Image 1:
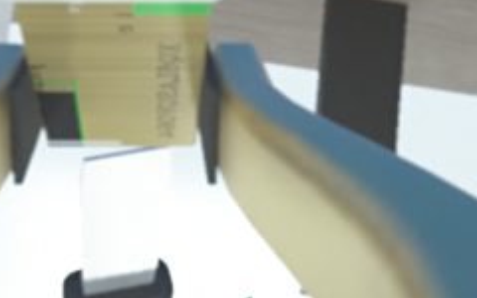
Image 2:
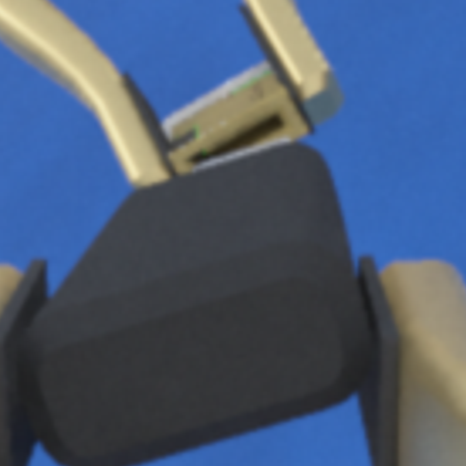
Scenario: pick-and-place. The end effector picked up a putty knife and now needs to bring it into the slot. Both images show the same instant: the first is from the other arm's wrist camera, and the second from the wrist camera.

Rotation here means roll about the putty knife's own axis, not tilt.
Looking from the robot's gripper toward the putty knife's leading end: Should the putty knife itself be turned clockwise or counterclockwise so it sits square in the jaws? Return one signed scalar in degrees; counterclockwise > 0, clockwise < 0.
-17
